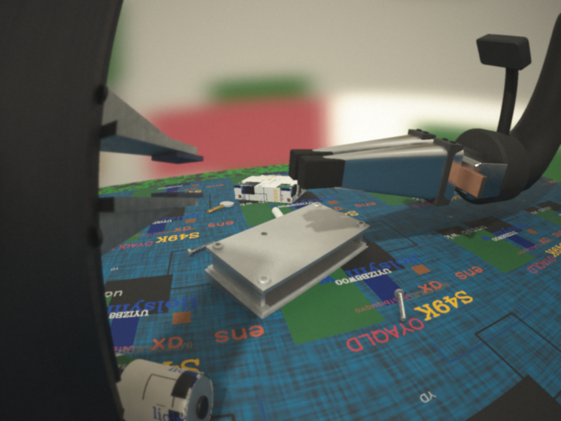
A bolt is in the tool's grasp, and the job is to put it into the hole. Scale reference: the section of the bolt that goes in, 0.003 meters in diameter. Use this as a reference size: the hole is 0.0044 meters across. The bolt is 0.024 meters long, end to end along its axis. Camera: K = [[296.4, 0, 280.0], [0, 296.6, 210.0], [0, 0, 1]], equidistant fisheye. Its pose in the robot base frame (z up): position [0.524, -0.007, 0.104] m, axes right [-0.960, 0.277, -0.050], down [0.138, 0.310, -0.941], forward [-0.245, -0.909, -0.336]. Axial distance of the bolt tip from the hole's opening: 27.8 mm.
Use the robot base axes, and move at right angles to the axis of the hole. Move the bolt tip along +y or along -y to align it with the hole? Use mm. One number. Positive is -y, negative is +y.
6.2
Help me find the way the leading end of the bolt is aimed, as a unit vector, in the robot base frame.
[0.20, -0.11, -0.97]
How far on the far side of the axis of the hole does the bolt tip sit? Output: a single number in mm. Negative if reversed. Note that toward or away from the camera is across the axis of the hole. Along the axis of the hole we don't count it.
-0.4
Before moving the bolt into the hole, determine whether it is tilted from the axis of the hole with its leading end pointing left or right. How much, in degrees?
Left, 6°
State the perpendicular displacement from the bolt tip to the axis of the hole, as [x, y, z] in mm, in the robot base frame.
[18.6, -6.2, 2.2]
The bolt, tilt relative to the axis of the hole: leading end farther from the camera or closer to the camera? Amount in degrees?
Hard to tell from this view: somewhere between 13° closer and 37° farther. A closer look or another angle would help.
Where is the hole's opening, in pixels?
(264, 233)
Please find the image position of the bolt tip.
(297, 196)
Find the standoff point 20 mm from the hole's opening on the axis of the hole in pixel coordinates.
(265, 206)
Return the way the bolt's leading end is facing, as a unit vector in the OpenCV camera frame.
[-0.17, 0.91, 0.38]
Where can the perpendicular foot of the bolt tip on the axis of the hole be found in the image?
(265, 194)
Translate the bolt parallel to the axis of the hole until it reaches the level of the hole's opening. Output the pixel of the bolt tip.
(294, 236)
